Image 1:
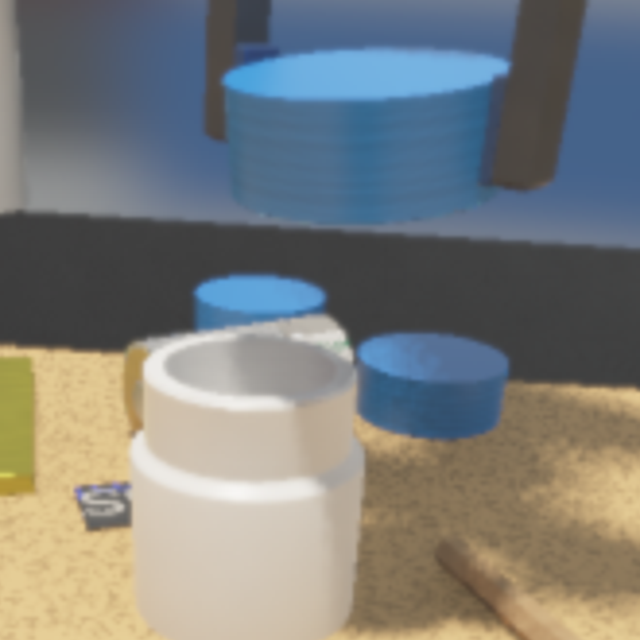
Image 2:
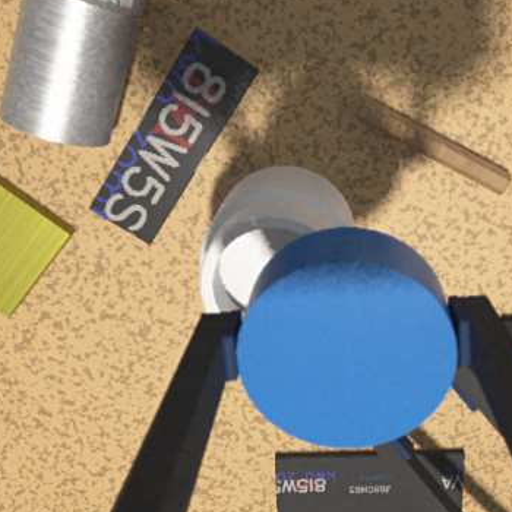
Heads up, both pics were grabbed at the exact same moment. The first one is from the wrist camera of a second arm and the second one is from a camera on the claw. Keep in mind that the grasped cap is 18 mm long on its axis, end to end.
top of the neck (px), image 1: [250, 366]
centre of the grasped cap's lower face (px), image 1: [365, 186]
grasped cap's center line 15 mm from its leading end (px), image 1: [365, 93]
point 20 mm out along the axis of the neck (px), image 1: [253, 265]
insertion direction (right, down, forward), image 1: [-0.04, 0.85, 0.52]
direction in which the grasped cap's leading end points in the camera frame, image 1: [0.05, 0.82, 0.58]
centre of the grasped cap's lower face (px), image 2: [347, 318]
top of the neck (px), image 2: [274, 286]
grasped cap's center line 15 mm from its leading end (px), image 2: [347, 351]
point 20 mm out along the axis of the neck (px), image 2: [268, 314]
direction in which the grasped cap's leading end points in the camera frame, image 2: [-0.01, -0.40, 0.91]
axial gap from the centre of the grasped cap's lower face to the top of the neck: 36.6 mm
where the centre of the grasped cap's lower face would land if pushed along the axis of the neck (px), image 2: [345, 267]
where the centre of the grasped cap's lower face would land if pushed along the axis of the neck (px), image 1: [349, 384]
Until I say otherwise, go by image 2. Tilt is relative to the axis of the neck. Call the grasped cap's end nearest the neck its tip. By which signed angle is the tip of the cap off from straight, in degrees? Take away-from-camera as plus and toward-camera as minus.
-6.3°
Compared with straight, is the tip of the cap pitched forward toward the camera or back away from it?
The tip is pitched forward toward the camera.
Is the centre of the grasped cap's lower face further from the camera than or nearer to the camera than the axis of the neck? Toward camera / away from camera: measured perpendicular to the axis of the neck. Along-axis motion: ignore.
nearer
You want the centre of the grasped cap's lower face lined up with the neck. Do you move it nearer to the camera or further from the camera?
further
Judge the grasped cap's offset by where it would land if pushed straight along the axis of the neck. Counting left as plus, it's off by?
-19.8 mm
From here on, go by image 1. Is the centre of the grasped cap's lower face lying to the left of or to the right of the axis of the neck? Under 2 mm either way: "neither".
right
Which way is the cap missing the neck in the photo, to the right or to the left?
It's missing it to the right.
